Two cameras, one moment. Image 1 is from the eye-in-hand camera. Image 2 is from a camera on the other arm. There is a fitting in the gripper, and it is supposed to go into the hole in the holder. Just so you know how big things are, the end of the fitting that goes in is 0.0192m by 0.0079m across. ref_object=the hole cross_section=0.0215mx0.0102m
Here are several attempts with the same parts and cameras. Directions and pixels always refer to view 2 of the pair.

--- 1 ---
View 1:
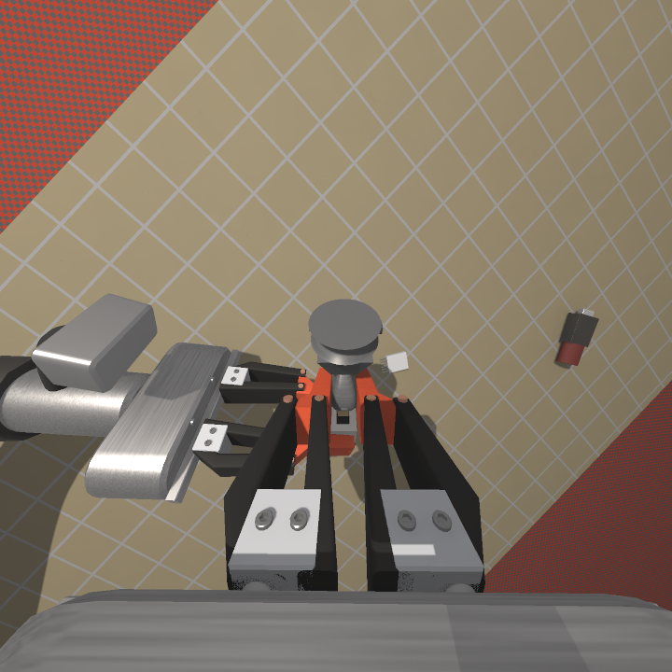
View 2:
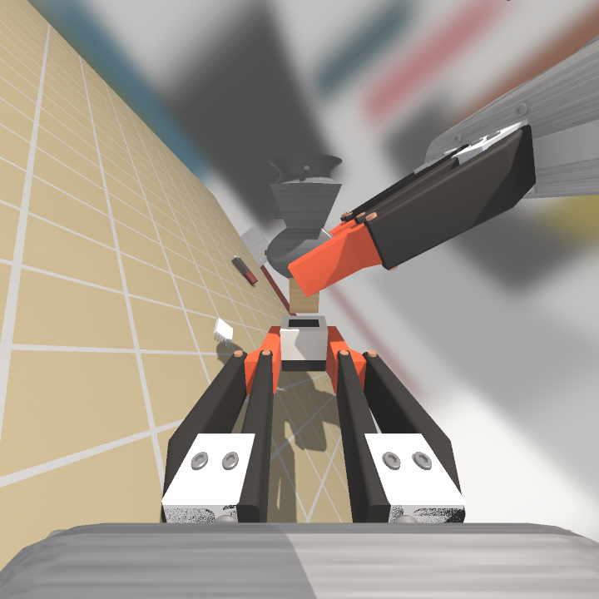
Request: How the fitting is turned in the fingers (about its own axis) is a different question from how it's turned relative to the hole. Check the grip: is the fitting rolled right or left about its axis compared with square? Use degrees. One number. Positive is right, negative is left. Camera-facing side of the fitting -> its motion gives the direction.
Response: 0
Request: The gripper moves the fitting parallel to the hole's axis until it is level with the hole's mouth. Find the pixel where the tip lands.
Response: (303, 322)

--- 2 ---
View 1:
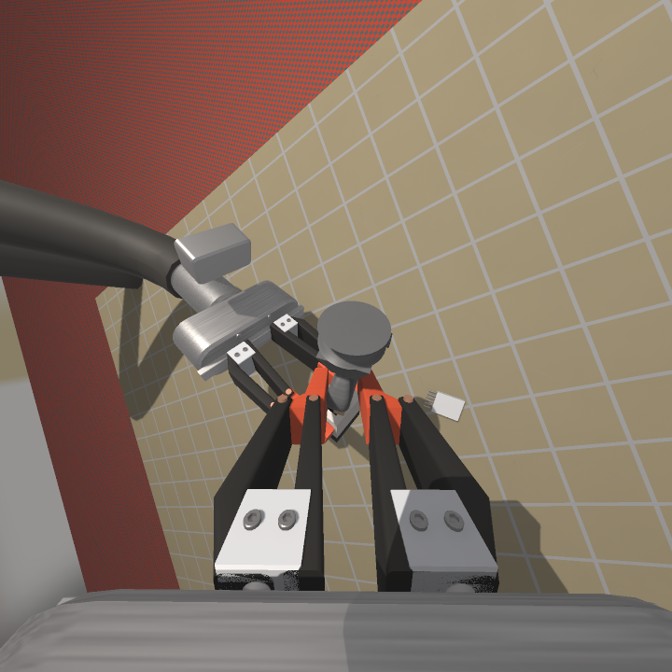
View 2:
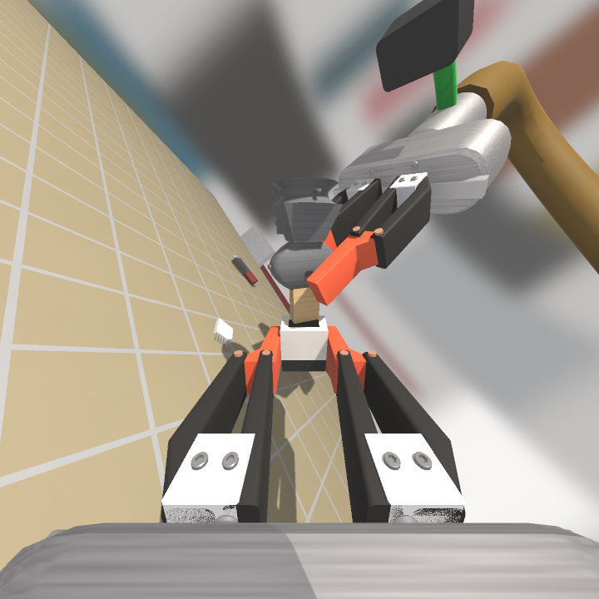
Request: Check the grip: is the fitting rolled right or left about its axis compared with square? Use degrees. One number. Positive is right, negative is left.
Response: -18
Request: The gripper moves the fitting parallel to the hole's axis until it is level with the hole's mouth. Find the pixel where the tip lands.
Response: (304, 320)

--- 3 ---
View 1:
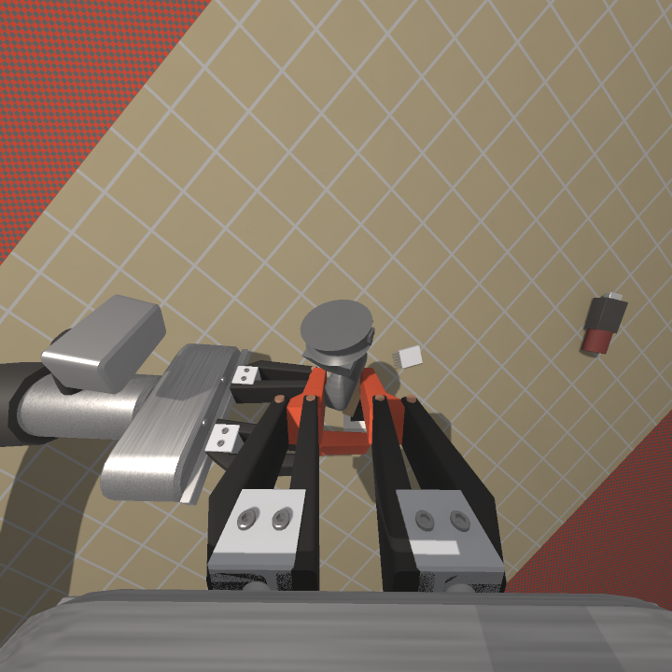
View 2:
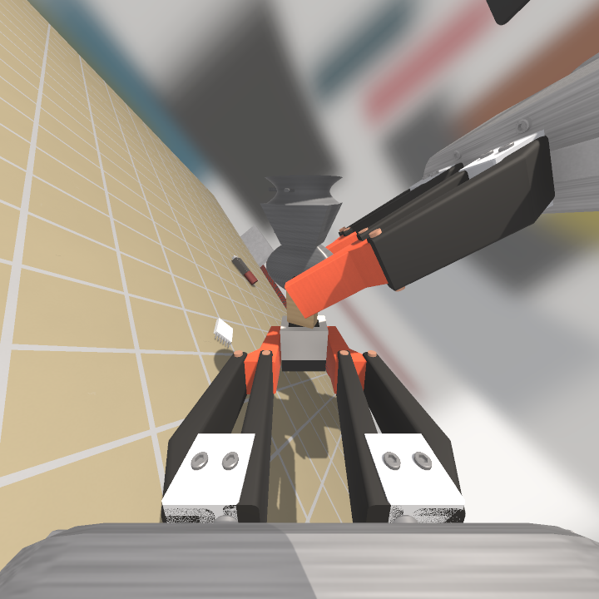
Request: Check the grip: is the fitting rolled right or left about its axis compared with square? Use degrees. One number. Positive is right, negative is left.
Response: -24
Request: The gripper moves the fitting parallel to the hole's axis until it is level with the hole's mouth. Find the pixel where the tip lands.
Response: (302, 325)

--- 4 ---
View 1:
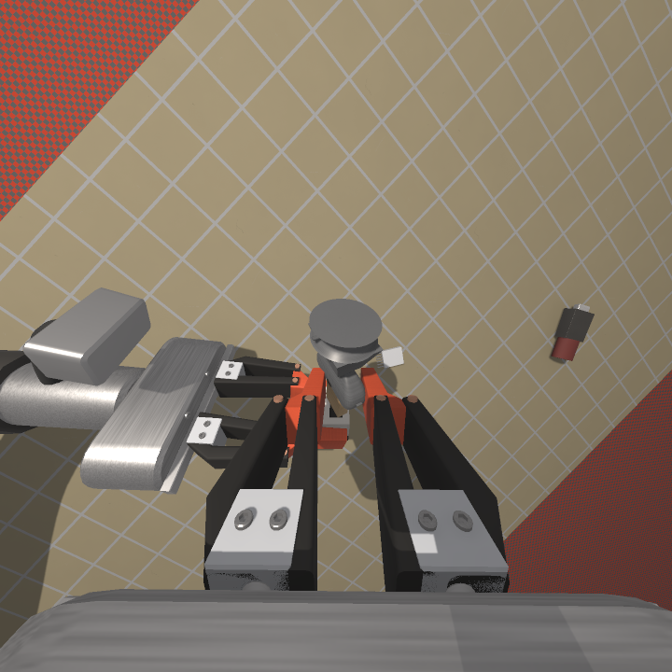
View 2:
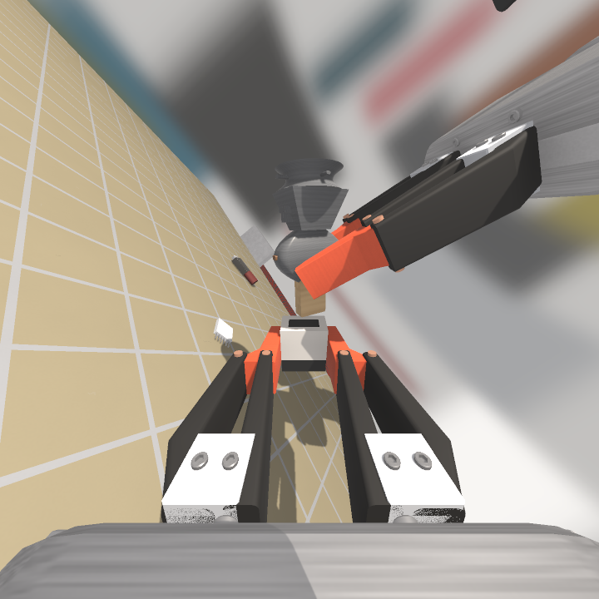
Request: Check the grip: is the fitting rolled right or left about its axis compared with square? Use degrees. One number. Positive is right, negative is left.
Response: +28
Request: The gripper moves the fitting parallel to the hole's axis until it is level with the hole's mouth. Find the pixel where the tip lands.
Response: (310, 322)

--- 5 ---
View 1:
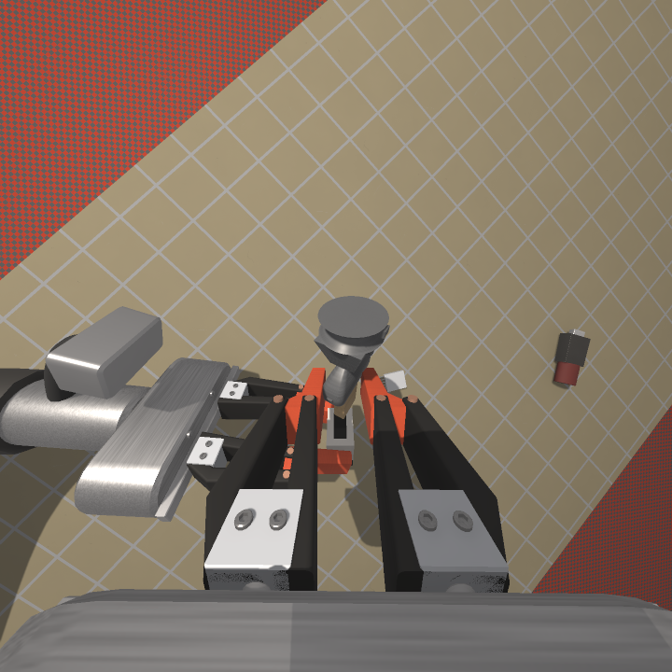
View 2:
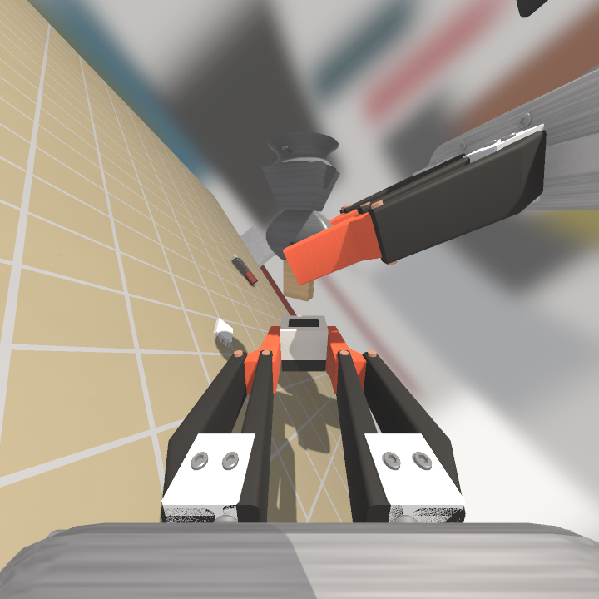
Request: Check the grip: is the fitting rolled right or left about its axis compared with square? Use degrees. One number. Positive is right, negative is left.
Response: -29
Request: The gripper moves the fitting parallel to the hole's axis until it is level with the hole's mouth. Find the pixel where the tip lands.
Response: (298, 320)

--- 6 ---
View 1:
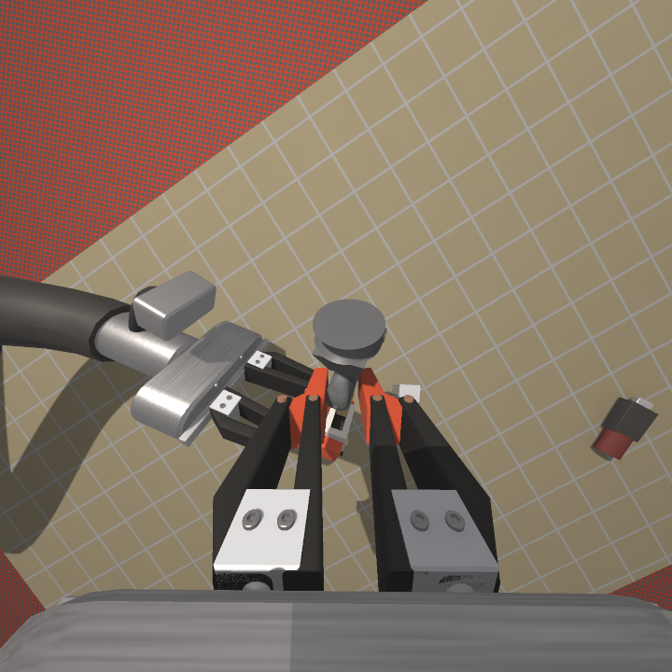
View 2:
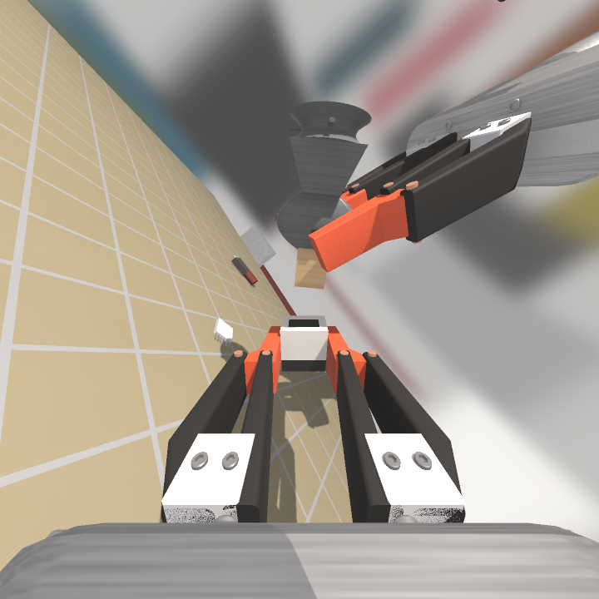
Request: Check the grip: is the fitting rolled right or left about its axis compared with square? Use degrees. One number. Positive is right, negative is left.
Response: -19
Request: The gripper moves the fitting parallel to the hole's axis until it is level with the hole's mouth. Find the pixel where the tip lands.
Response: (308, 320)
